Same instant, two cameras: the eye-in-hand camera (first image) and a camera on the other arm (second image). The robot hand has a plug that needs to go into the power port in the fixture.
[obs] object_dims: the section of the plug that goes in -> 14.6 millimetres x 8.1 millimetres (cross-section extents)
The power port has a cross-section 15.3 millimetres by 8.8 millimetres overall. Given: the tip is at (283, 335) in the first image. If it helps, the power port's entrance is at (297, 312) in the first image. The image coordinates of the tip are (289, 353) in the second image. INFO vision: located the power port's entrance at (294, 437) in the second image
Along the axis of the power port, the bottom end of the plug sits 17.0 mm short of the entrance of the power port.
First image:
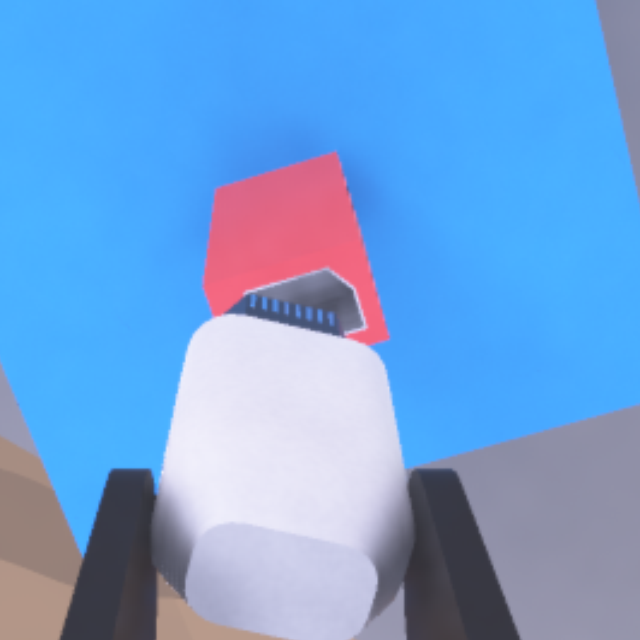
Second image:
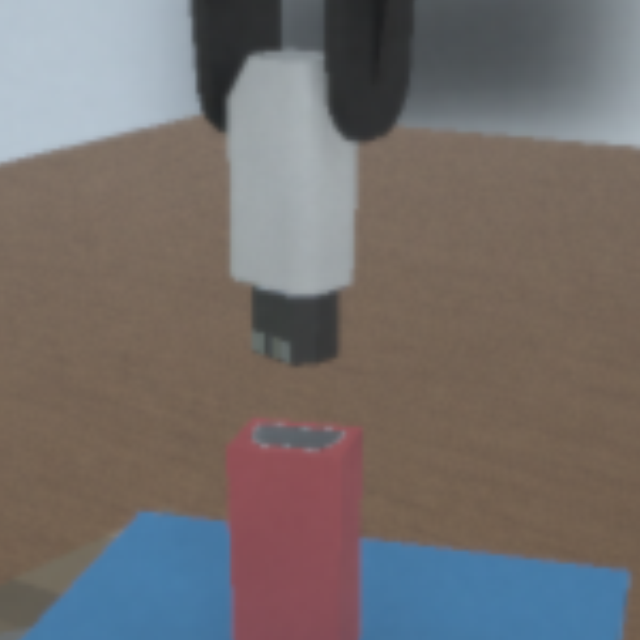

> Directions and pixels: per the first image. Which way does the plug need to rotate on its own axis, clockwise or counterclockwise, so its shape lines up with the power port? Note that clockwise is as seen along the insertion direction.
counterclockwise
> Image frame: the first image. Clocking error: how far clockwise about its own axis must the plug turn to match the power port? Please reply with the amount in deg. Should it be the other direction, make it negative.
-31
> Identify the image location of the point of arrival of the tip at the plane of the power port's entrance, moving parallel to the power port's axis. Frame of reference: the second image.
(291, 447)
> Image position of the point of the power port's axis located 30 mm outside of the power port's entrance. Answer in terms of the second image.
(292, 269)
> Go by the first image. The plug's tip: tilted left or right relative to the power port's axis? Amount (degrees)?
right, 1°
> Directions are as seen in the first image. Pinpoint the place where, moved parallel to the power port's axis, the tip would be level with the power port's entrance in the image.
(280, 282)
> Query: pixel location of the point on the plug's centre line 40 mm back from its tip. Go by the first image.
(281, 534)
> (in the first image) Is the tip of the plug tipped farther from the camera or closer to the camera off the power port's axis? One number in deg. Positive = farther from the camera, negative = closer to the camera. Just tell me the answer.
0
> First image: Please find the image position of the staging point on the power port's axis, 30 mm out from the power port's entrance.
(305, 421)
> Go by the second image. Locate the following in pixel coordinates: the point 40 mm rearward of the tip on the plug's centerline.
(292, 102)
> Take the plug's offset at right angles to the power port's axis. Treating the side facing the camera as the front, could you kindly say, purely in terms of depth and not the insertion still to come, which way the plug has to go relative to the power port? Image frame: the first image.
Toward the back
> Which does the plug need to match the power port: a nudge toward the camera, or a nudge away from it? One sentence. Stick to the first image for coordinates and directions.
It needs a nudge away from the camera.
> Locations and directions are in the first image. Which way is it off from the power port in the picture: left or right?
Left
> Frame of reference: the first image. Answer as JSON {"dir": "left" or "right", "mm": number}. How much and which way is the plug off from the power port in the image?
{"dir": "left", "mm": 1.8}
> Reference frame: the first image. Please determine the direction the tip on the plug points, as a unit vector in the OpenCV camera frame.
[0.02, -0.33, 0.94]
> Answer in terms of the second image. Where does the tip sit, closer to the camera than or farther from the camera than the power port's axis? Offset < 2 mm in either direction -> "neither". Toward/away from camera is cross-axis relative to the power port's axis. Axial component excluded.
closer
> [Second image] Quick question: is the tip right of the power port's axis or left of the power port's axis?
left
